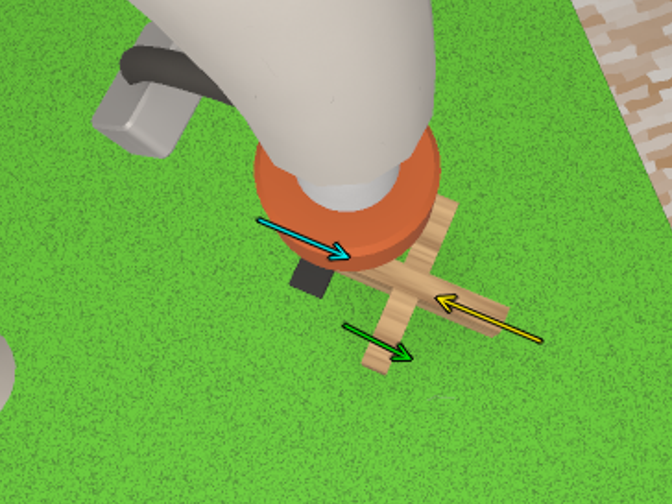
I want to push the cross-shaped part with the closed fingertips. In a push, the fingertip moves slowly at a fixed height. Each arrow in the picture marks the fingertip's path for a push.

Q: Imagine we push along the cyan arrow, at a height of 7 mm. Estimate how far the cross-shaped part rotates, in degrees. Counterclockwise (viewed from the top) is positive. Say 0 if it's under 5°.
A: 0
